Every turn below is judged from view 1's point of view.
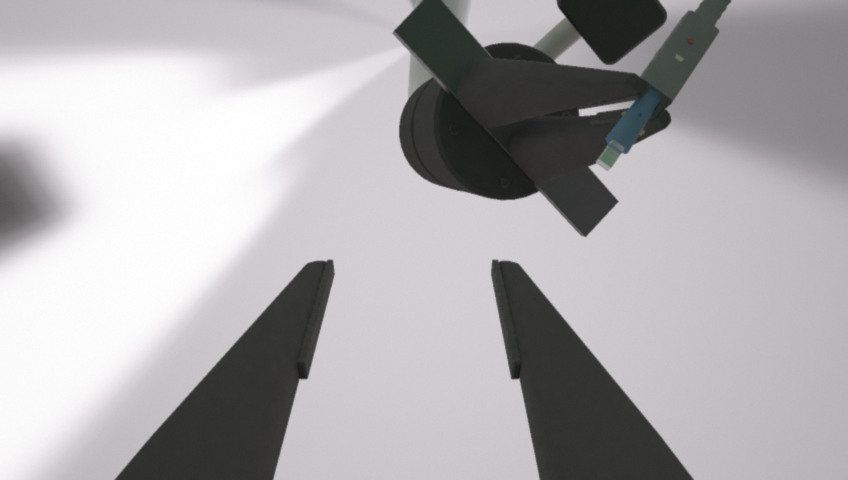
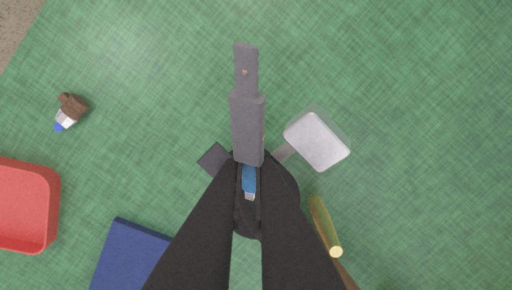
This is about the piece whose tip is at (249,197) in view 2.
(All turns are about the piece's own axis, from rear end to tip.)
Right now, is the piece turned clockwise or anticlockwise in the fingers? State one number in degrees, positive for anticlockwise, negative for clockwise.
19

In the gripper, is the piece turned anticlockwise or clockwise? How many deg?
19 degrees anticlockwise

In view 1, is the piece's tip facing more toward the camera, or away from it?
Toward
